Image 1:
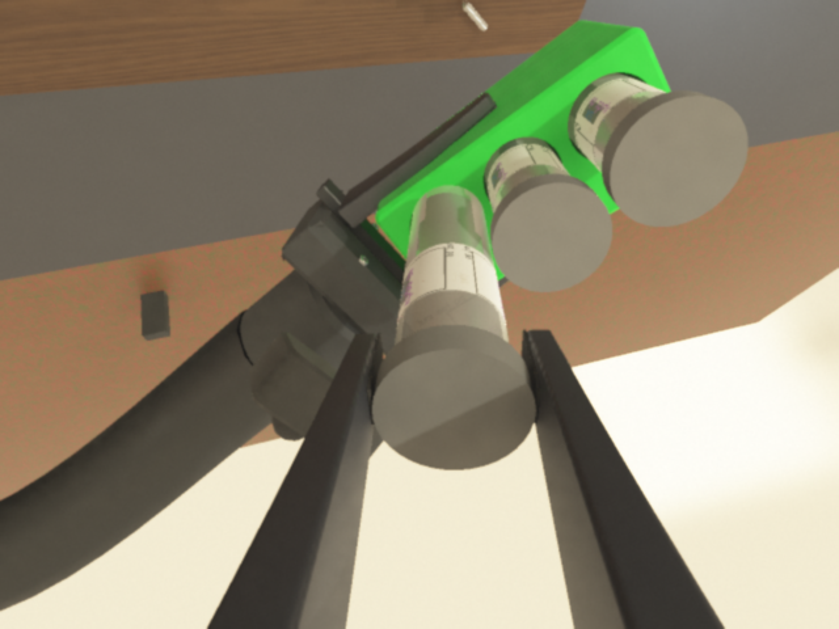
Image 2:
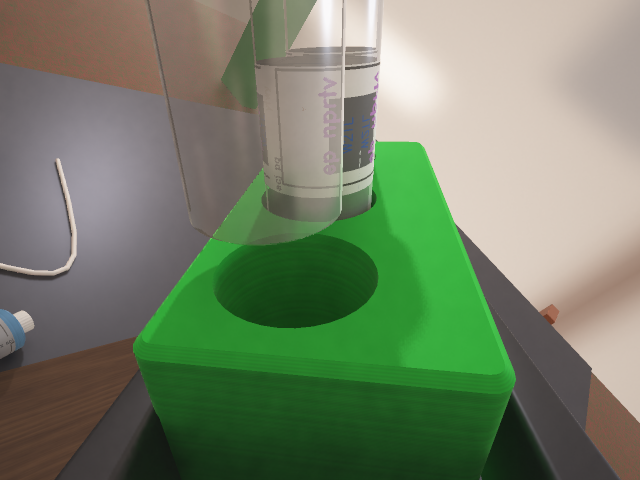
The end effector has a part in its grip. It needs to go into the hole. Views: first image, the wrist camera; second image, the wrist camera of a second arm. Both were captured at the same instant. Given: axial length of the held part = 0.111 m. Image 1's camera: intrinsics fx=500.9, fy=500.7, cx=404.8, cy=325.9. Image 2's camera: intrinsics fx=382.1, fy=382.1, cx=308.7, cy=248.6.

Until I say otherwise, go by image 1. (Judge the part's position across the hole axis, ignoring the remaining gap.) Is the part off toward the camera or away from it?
toward
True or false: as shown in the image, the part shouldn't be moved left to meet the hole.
False
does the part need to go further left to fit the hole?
yes
